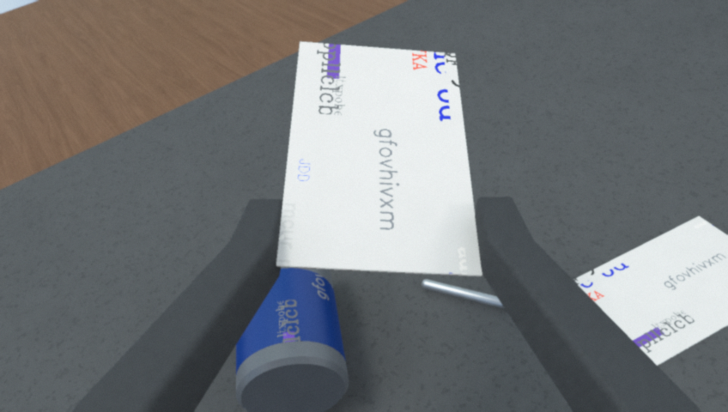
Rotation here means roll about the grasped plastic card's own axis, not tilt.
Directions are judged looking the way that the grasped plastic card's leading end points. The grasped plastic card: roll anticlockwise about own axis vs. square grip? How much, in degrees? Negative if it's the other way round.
-7
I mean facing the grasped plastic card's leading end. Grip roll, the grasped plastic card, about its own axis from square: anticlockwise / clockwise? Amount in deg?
anticlockwise, 7°
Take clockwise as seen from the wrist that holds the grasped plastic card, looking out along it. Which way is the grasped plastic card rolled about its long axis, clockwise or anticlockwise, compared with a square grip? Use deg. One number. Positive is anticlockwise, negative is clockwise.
-7
